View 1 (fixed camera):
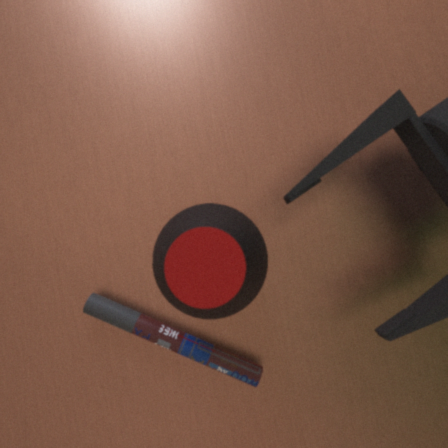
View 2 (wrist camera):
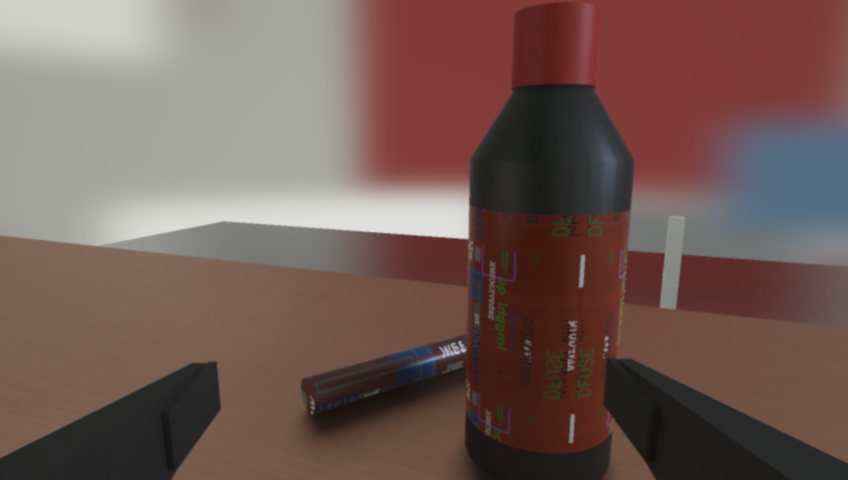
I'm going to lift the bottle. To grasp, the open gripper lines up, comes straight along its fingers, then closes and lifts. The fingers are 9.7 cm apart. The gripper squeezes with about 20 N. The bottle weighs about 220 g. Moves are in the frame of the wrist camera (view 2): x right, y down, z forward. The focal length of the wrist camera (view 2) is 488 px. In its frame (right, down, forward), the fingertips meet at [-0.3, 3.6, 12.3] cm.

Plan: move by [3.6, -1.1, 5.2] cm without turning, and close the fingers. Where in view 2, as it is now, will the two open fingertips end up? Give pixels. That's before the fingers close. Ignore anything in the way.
[382, 311] and [651, 309]

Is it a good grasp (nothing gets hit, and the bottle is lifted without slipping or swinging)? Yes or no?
Yes

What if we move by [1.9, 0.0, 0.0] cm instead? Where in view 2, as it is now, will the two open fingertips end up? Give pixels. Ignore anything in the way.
[295, 384] and [678, 380]

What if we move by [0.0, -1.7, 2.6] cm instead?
[255, 304] and [573, 301]

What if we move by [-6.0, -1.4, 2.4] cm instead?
[51, 315] and [376, 313]

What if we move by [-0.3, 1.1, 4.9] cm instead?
[269, 373] and [544, 370]

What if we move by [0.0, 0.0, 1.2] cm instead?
[238, 371] and [587, 367]

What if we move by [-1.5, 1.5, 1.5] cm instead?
[190, 422] and [533, 417]
